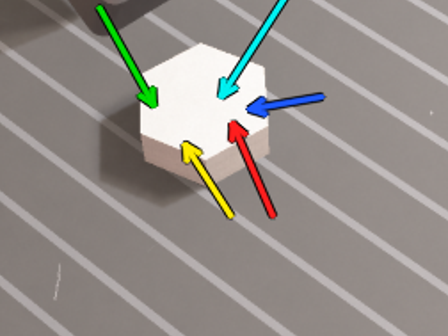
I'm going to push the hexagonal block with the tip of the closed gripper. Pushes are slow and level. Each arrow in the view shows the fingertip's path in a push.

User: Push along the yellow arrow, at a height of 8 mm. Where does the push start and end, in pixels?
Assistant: From [230, 215] to [185, 144]

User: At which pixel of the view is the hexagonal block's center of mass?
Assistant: [204, 114]

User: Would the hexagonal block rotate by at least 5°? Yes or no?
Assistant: Yes
